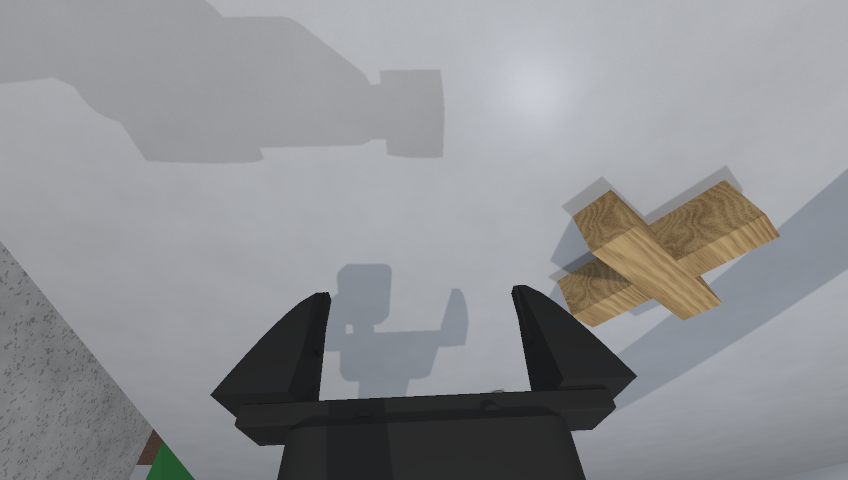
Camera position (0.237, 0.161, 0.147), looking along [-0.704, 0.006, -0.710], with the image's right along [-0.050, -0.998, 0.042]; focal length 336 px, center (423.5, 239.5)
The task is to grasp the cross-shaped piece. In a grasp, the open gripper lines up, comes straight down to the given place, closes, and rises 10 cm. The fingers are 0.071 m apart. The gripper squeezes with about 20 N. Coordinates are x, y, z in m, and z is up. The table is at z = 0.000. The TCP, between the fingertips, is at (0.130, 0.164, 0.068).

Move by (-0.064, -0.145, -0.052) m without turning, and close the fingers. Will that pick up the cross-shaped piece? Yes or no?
Yes

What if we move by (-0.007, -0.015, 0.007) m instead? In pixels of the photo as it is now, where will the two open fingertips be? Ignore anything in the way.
(370, 318) and (551, 311)

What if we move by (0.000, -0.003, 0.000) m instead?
(339, 295) and (520, 288)

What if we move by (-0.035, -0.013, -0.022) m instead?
(380, 299) and (518, 293)
